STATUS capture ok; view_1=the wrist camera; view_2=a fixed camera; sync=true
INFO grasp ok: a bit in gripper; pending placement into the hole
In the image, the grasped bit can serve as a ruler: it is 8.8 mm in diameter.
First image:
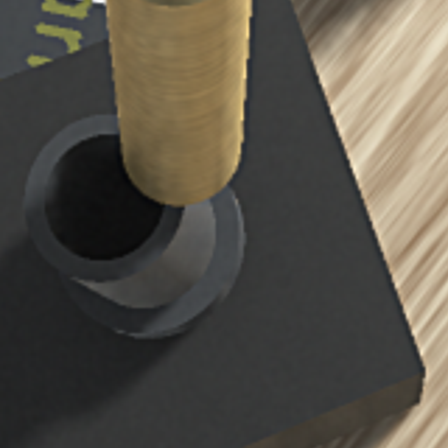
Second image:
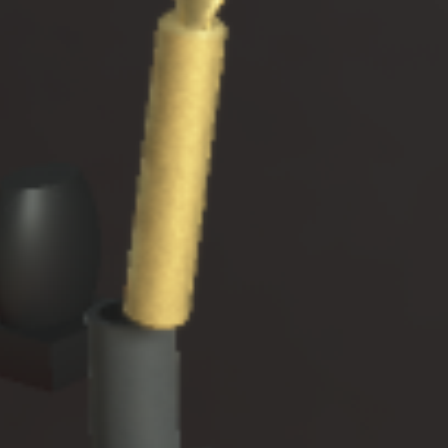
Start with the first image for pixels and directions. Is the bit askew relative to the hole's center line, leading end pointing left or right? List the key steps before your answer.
Leading end at (181, 149)
20 mm back along its center line: (179, 59)
If it were straight, that would be at (148, 102)
The difference has a component of 28.8 px right
At about 15.32 px/mm, that's 28.8 / 15.32 = 1.9 mm
Its back end leans asin(1.9 / 20) = 5° that way, so its leading end points left
So: Left
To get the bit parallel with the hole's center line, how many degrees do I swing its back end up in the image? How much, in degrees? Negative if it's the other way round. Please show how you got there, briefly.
Leading end at (181, 149)
20 mm back along its center line: (179, 59)
If it were straight, that would be at (148, 102)
The difference has a component of 43.0 px up in the image
At about 15.6 px/mm, that's 43.0 / 15.6 = 2.8 mm
Its back end leans asin(2.8 / 20) = 8° that way, so its leading end points down in the image
So: -8
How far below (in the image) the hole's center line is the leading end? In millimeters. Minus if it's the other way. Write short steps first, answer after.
Leading end at (181, 149), hole at (105, 196)
Gap along the axis ≈ 1.2 mm
Pushed straight in, it lands at (183, 151)
Its miss has a component of 45.1 px up in the image
Scale that way ≈ 13.92 px/mm
Offset = 45.1 / 13.92 = 3.2 mm
So: -3.2
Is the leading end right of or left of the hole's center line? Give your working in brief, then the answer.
Leading end at (181, 149), hole at (105, 196)
Gap along the axis ≈ 1.2 mm
Pushed straight in, it lands at (183, 151)
Its miss has a component of 76.3 px right
Scale that way ≈ 13.39 px/mm
Offset = 76.3 / 13.39 = 5.7 mm
So: Right
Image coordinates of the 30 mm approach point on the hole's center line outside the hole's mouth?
(33, 132)
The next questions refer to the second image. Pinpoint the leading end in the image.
(155, 317)
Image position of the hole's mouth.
(131, 312)
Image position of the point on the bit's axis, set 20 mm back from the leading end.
(172, 180)
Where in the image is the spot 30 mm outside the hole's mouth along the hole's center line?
(123, 98)
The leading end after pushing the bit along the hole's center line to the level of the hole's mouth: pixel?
(155, 326)
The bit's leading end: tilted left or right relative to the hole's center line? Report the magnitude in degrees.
8 deg left
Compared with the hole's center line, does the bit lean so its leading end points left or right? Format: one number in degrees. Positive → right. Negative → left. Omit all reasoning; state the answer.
-8
